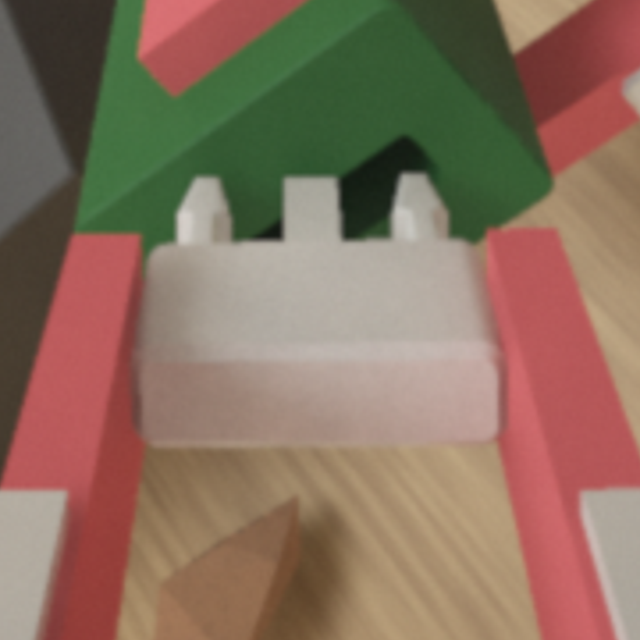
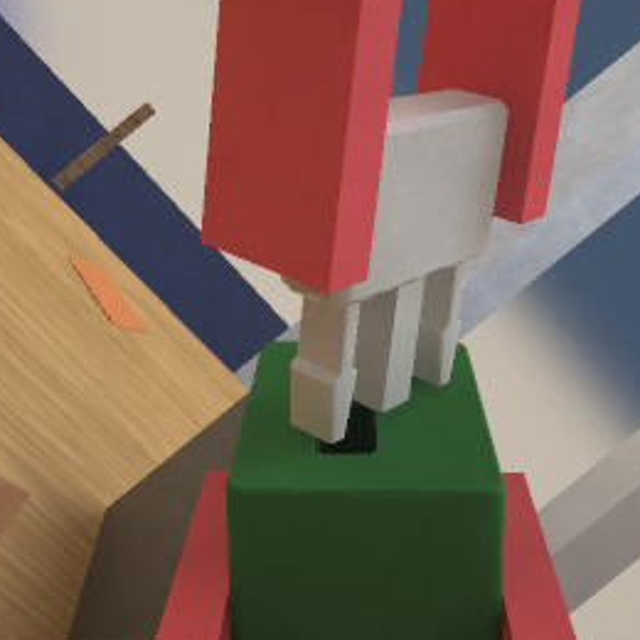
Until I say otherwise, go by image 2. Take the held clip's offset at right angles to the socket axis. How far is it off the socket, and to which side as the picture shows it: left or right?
3.2 mm to the right
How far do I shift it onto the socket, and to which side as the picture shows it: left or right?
3.2 mm to the left
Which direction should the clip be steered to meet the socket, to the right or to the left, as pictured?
It should be steered to the left.
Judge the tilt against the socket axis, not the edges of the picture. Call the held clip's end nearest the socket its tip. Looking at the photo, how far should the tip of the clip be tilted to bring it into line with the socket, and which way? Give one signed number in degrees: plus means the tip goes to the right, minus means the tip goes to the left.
7°
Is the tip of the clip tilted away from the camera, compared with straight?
Yes
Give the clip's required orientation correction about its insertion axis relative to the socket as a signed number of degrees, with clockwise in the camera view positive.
-37°
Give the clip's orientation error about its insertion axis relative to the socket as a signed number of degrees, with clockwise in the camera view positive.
37°
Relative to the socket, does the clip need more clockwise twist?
No.
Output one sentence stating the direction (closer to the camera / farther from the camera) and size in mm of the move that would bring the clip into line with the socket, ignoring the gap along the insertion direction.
Move it 0.9 mm farther from the camera.
